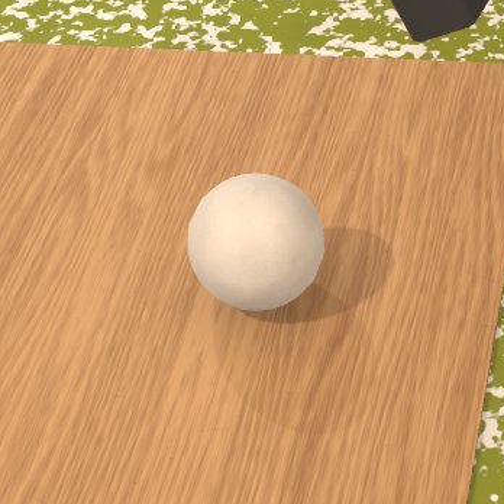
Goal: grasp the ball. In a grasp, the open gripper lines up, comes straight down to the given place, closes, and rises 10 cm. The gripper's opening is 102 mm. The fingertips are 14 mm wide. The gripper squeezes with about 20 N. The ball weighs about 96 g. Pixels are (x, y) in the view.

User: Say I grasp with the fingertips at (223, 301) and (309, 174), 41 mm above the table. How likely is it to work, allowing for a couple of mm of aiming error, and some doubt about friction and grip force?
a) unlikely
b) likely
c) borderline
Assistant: b
